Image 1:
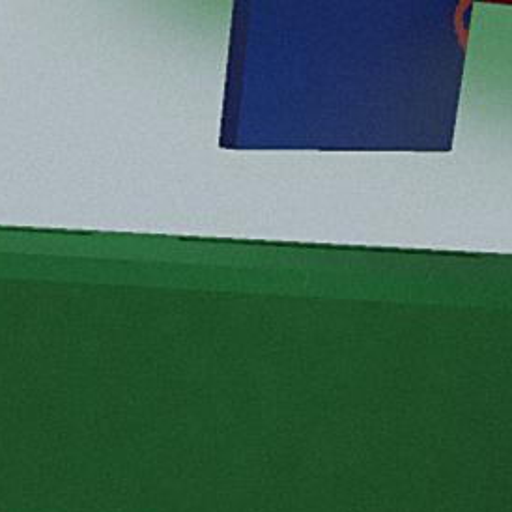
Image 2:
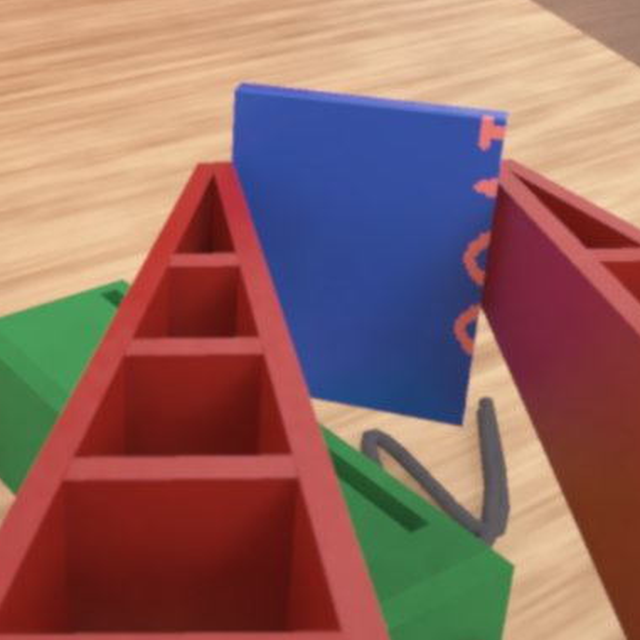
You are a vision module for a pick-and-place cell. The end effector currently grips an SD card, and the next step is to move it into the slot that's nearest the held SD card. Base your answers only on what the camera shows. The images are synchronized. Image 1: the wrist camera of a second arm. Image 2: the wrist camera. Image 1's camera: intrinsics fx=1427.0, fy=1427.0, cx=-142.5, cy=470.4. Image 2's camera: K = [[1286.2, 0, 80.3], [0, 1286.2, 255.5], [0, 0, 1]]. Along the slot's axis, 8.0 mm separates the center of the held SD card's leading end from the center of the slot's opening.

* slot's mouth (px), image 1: (326, 247)
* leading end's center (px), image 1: (339, 150)
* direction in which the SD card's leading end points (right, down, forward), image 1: [-0.04, 0.96, 0.27]
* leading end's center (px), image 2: (341, 399)
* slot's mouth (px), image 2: (335, 464)
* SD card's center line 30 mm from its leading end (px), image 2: (365, 120)
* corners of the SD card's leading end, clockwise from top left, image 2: (228, 372), (465, 417), (462, 428), (222, 382)
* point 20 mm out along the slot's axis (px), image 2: (350, 295)
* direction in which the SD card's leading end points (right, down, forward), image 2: [0.02, 0.89, 0.46]
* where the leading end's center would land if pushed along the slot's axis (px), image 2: (335, 464)
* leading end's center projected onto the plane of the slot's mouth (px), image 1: (326, 247)
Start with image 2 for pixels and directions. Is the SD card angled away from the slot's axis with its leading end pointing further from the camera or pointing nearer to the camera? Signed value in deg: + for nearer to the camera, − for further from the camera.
0.0
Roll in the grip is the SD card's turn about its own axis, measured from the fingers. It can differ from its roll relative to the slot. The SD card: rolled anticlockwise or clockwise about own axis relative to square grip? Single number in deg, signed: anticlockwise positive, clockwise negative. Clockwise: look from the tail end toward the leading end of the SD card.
-21.0
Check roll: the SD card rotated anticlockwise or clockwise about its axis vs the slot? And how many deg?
anticlockwise, 37.2°
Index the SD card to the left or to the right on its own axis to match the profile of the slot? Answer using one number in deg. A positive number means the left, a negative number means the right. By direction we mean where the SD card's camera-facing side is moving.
37.2
